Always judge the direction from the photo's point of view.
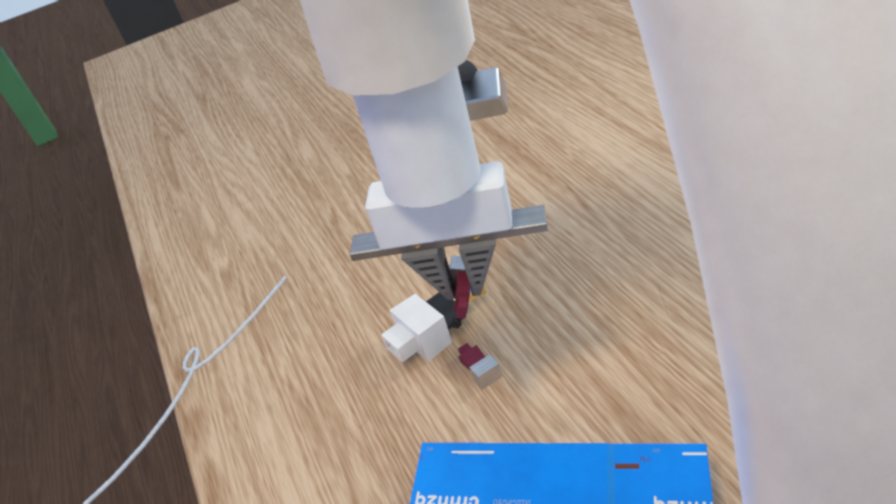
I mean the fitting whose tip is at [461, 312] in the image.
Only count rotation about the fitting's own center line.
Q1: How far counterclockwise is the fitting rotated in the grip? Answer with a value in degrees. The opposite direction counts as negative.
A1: -18
